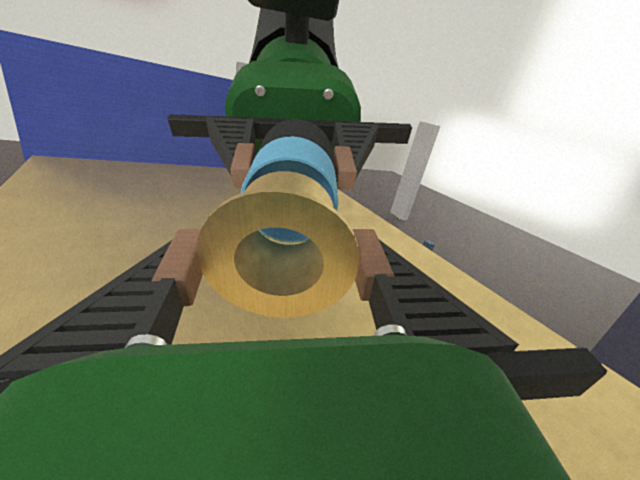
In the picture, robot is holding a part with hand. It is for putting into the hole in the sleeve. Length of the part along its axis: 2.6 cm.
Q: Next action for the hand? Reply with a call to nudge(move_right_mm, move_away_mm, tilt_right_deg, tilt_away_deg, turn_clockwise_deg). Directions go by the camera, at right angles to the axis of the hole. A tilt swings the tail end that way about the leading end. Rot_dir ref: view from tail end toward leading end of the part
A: nudge(0.2, 0.1, 0, 0, 0)

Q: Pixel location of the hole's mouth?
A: x=289, y=204

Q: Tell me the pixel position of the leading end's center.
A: x=287, y=216

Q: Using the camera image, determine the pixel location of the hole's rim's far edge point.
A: x=284, y=240

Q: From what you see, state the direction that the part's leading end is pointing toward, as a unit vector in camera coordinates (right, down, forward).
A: [-0.01, -0.59, 0.81]

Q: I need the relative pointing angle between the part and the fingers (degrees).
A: 5

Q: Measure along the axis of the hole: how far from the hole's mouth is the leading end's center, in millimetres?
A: 8.9 mm

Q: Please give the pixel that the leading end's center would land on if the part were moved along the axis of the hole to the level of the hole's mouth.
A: x=289, y=203
